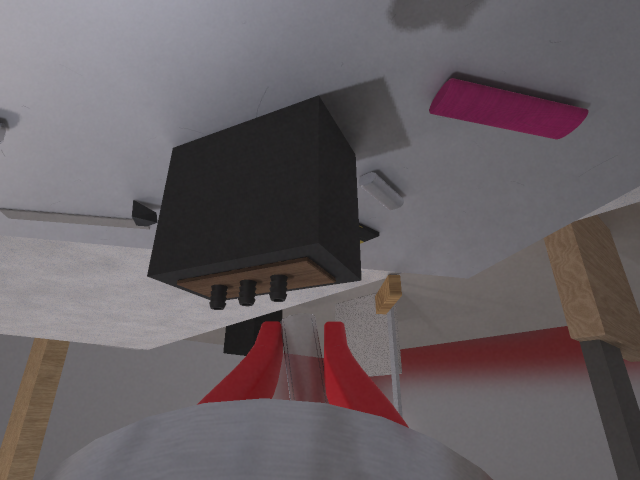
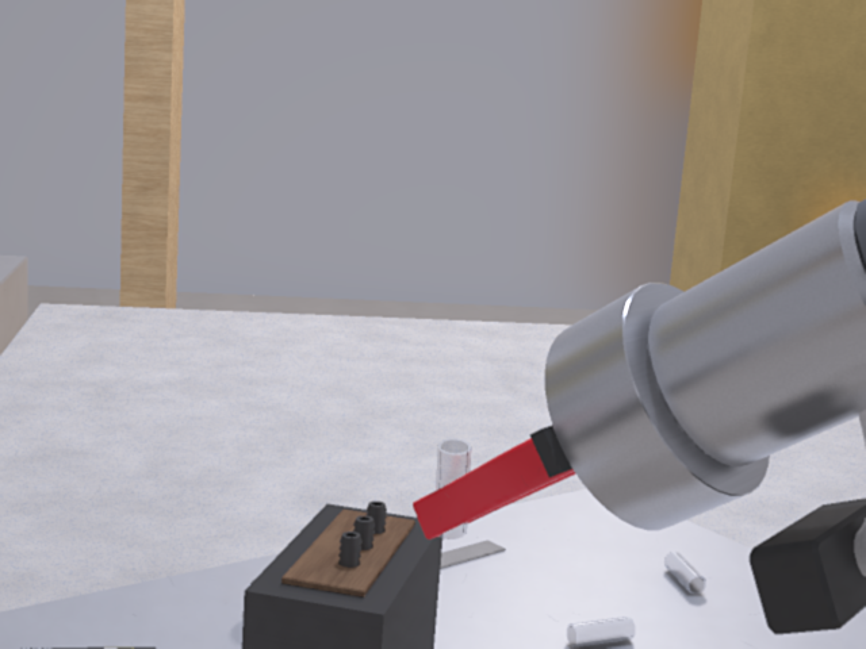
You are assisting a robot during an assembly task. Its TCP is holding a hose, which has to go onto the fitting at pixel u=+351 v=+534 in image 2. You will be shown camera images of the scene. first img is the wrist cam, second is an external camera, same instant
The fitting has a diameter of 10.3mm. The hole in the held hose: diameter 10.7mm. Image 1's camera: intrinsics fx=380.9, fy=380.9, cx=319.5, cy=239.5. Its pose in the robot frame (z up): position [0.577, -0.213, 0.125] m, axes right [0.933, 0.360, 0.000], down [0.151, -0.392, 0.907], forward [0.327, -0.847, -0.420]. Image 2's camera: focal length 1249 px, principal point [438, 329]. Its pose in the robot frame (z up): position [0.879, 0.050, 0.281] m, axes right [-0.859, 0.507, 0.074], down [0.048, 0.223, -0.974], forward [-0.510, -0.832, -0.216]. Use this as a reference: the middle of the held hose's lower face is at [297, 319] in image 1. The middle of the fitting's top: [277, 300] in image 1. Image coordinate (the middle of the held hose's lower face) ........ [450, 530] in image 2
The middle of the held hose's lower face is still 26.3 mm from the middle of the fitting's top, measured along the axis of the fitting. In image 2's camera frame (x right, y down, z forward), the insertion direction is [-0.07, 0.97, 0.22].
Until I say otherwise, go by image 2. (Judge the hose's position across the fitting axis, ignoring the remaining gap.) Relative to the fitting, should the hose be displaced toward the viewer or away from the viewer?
Away from the viewer

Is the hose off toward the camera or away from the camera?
toward the camera

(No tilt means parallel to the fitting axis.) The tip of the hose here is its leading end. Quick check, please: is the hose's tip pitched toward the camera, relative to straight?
No

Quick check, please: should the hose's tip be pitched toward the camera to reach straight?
Yes

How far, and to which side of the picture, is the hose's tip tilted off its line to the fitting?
2° to the right

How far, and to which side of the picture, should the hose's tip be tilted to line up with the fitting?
2° to the left
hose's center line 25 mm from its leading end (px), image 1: [308, 388]
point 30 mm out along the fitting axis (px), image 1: [275, 355]
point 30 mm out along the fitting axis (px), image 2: [355, 471]
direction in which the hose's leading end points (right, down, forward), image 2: [-0.04, 0.92, 0.40]
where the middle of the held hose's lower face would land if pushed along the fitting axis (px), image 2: [445, 591]
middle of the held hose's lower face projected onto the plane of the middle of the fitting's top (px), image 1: [299, 255]

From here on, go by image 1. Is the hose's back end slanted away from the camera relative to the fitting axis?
no

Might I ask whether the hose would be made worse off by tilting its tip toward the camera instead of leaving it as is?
No
